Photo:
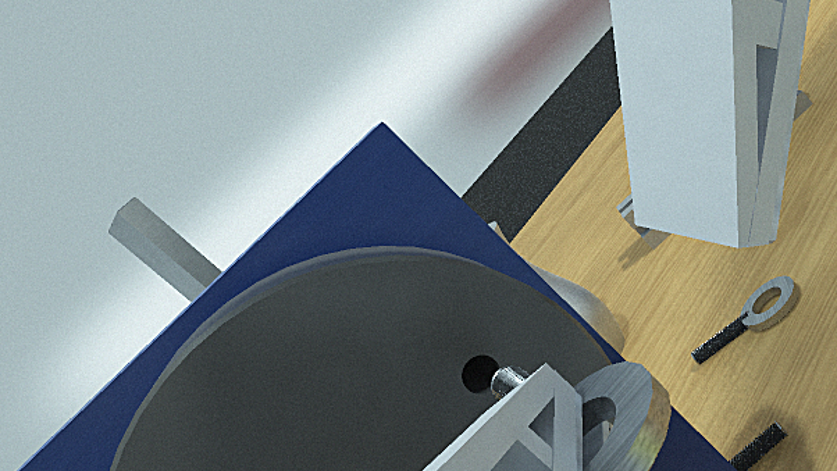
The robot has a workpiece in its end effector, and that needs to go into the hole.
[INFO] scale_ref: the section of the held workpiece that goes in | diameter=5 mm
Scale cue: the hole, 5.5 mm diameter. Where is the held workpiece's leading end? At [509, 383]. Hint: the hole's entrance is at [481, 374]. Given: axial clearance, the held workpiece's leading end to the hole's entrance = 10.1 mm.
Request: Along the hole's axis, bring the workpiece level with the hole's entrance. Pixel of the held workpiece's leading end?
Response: [492, 368]
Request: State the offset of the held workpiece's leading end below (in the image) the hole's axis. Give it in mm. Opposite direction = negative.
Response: -1
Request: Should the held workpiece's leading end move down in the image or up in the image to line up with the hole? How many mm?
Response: Down, 1 mm
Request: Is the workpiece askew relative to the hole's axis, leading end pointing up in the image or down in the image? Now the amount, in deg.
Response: Up, 0.6°
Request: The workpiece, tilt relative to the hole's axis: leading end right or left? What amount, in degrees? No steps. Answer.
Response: Left, 0.7°
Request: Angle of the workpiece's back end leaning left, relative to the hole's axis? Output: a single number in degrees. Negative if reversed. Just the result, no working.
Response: -0.7
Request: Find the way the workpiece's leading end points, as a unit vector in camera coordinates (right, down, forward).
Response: [-0.36, -0.05, 0.93]
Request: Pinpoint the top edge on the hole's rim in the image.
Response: [481, 355]
